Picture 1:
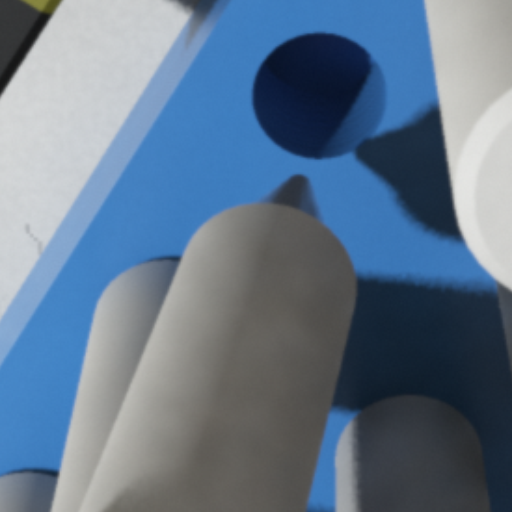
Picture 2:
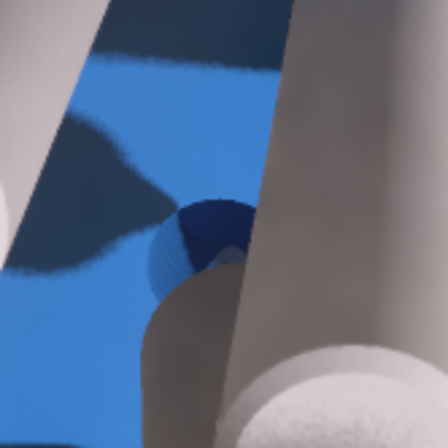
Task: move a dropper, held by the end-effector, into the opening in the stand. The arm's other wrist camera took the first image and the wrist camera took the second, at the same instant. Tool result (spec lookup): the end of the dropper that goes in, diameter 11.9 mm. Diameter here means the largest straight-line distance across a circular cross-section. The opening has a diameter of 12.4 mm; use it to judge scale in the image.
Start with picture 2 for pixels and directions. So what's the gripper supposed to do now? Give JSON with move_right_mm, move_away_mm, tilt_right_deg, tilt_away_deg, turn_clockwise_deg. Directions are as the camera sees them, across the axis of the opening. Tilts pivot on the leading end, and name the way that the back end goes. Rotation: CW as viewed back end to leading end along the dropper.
{"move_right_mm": -0.6, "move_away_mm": 5.2, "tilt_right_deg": -6, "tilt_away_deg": 4, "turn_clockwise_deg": 0}
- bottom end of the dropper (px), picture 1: (299, 186)
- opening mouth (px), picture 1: (319, 96)
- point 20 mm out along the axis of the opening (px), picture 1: (319, 179)
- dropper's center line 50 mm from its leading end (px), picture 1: (200, 494)
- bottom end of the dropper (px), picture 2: (231, 261)
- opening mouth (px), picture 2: (221, 268)
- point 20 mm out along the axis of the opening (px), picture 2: (199, 377)
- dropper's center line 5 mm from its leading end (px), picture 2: (233, 284)
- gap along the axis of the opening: 9.6 mm
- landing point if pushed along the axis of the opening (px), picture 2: (240, 213)
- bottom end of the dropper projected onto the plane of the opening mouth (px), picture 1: (299, 146)
